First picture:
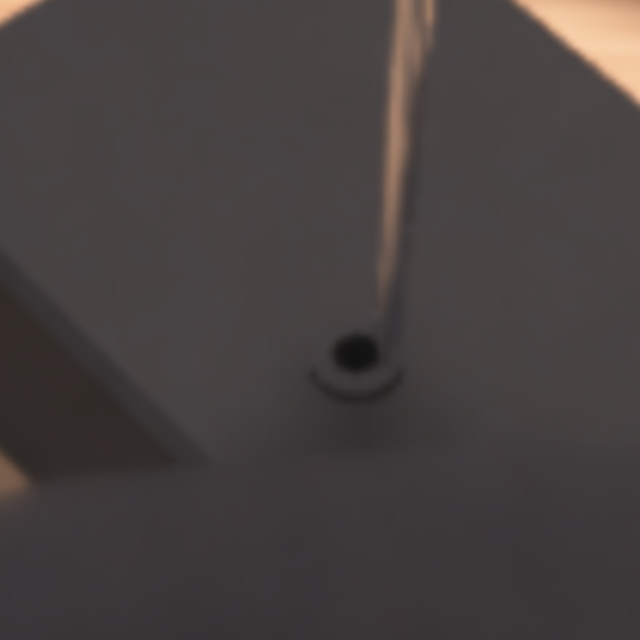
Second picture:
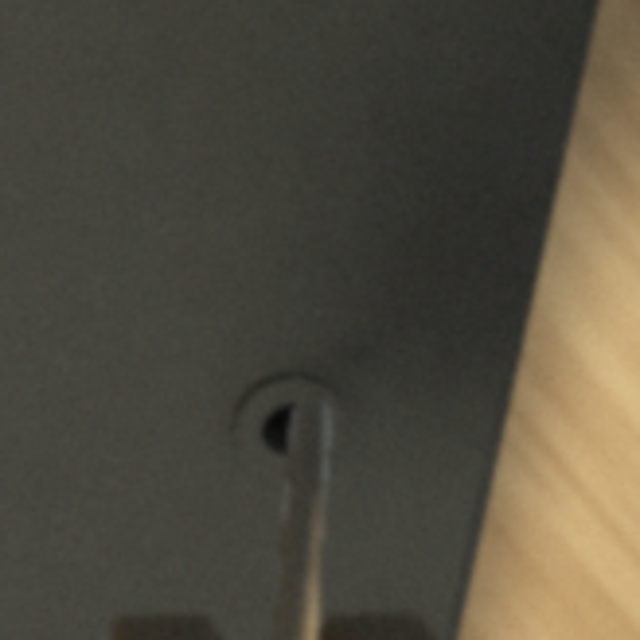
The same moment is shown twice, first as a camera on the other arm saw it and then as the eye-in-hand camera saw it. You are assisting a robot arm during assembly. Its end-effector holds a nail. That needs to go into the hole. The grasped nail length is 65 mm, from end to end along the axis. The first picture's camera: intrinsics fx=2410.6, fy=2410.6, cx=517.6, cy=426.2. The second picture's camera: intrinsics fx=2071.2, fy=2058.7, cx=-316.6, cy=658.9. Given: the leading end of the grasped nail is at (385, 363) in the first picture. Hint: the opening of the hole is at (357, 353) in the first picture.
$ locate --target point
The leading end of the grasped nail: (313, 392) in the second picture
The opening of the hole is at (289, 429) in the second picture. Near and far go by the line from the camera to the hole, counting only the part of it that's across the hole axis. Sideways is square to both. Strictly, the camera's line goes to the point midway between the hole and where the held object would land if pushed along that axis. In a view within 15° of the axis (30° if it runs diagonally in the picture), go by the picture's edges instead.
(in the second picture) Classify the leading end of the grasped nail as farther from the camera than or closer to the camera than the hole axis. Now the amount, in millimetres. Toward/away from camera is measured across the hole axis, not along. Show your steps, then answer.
The second picture: leading end at (313, 392), hole at (289, 429)
The first picture: leading end at (385, 363), hole at (357, 353)
Let g be the gap along the axis, d the offset away from the second picture's camera, and s the offset to the right in the second picture
s ≈ 2.9 mm
In the second picture it looks -1.7 mm out along the axis: 0.39 g + 0.92 d - 0.02 s = -1.7
In the first picture it looks -1.0 mm out along the axis: 0.57 g + 0.21 d - 0.79 s = -1.0
Solving: g = 3.5 mm, d = -3.3 mm
Answer: 3.3 mm closer

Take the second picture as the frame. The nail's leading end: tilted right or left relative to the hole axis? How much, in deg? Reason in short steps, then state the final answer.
Leading end at (313, 392)
30 mm back along its center line: (297, 588)
If it were straight, that would be at (407, 547)
The difference has a component of 116.4 px left
At about 16.58 px/mm, that's 116.4 / 16.58 = 7.0 mm
Its tail end leans asin(7.0 / 30) = 13° that way, so its leading end points right
Answer: 13° right
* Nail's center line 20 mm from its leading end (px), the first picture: (400, 178)
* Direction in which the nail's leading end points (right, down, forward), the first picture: [-0.10, 0.72, 0.69]
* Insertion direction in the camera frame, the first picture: [-0.04, 0.54, 0.84]
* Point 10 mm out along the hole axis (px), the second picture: (314, 475)
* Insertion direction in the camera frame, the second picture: [0.08, -0.44, 0.89]
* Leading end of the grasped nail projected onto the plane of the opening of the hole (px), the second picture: (304, 377)
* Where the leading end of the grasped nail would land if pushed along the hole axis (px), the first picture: (385, 386)
